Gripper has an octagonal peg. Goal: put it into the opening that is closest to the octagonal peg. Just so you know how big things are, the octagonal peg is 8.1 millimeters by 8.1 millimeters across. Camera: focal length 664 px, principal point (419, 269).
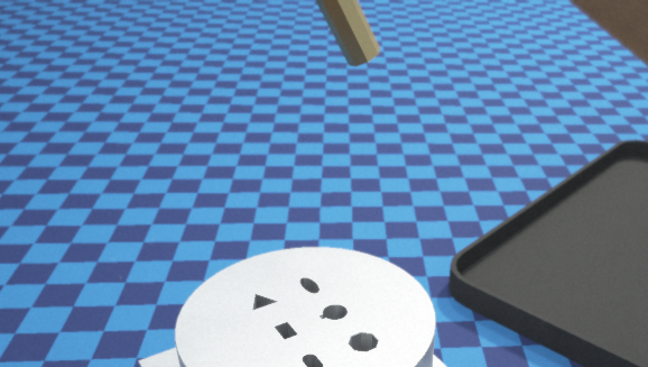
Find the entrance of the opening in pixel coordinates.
(363, 341)
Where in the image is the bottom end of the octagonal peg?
(364, 56)
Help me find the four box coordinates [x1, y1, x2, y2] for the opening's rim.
[348, 332, 377, 351]
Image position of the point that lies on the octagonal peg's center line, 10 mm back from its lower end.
(345, 19)
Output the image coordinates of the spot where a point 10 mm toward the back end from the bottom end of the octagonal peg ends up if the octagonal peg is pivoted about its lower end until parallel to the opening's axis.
(364, 14)
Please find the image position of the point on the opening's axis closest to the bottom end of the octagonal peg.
(362, 58)
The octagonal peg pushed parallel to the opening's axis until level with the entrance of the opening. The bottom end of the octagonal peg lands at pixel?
(364, 338)
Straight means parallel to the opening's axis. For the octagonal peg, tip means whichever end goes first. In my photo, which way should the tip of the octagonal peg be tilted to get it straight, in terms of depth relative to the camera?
Toward the camera
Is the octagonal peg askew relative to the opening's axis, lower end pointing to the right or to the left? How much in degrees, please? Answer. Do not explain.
26° right
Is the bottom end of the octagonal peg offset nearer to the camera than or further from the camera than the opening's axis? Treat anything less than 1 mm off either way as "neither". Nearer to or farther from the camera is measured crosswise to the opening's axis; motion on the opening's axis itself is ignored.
further
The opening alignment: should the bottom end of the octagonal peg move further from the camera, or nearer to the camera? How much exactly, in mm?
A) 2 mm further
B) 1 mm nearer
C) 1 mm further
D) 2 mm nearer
D
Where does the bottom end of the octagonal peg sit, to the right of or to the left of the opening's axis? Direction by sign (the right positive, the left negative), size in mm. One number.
0
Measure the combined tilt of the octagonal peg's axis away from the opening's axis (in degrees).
26
